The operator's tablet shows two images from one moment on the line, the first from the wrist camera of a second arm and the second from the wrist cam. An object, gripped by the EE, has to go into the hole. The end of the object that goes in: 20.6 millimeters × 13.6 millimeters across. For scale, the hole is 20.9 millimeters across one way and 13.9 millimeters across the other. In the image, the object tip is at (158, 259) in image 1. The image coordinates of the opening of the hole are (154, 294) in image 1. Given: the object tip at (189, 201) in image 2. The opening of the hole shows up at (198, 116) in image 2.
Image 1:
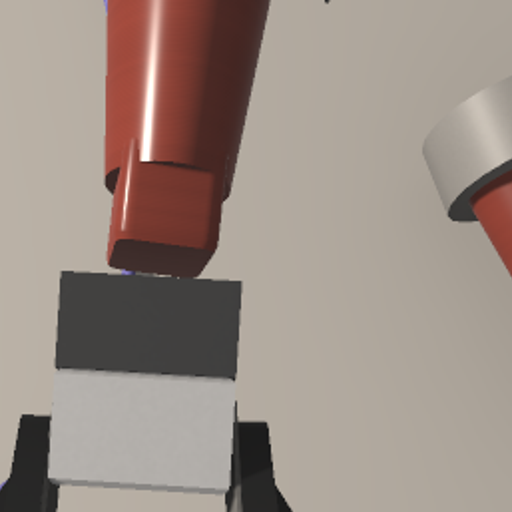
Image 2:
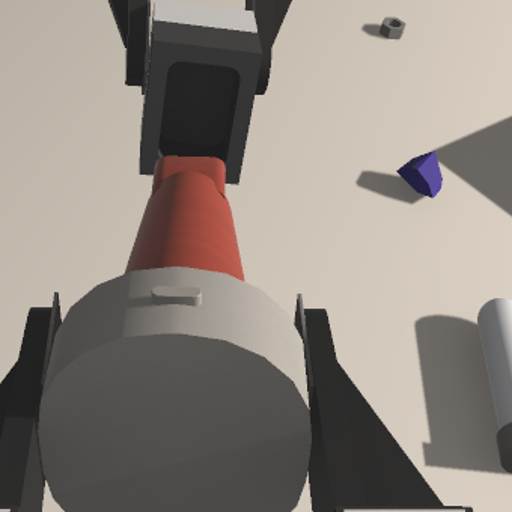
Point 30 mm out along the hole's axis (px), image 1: (169, 51)
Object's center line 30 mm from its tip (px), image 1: (183, 42)
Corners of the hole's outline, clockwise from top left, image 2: (168, 59), (242, 68), (225, 168), (156, 161)
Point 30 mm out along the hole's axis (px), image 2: (203, 192)
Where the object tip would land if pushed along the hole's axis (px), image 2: (189, 184)
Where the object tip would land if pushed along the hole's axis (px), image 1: (155, 311)

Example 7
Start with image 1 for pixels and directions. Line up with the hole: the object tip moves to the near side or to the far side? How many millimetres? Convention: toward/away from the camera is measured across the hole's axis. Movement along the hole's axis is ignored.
Near side, 14.7 mm

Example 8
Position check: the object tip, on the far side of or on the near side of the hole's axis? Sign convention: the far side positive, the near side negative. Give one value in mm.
+14.7

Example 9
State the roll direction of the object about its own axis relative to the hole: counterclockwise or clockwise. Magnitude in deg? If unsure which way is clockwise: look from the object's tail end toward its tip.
Counterclockwise, 7°

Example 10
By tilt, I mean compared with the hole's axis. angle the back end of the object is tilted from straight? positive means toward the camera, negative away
-2°

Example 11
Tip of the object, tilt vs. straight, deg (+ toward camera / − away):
2°

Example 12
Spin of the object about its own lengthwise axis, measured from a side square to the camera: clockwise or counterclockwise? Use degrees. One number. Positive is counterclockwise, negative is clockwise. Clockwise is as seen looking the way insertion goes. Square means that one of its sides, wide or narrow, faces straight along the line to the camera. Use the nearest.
+5
